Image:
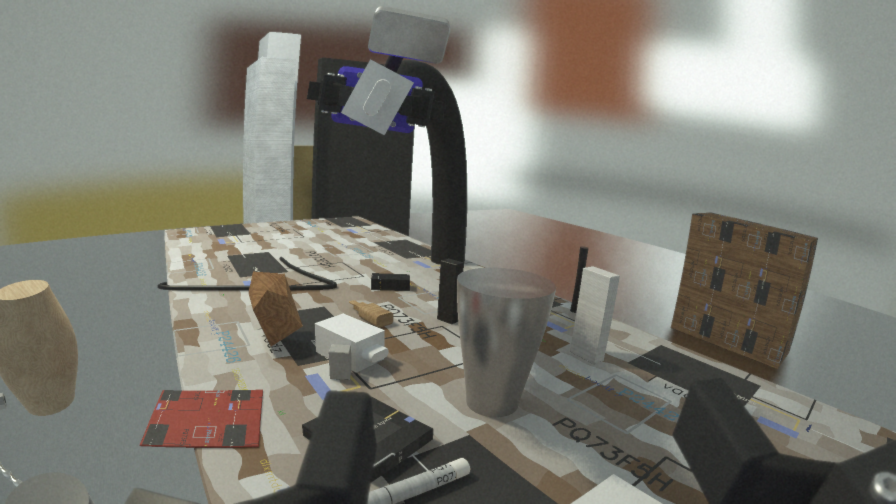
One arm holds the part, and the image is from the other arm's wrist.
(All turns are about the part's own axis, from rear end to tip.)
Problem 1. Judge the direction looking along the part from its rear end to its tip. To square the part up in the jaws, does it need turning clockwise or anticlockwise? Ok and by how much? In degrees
19° clockwise
